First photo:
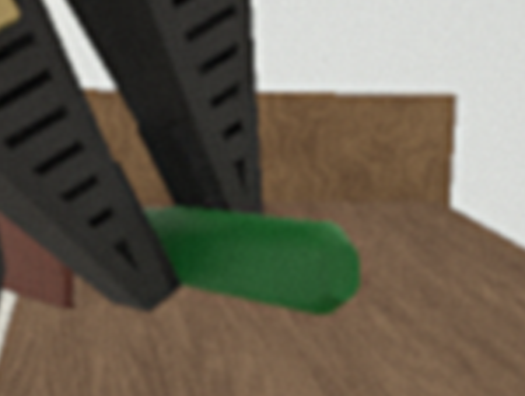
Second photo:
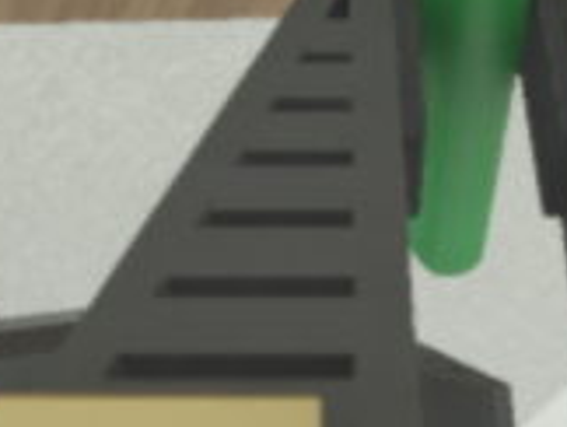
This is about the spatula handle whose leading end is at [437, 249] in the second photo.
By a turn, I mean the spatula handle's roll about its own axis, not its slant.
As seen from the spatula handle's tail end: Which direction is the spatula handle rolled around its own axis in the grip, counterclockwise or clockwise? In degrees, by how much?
27 degrees counterclockwise

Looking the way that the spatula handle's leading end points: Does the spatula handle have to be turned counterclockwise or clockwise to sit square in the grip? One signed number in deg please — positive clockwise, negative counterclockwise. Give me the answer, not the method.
27

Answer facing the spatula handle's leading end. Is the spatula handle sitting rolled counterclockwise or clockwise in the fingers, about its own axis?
clockwise

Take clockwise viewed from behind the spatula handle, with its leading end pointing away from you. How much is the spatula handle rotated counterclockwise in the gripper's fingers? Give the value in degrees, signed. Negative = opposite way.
27
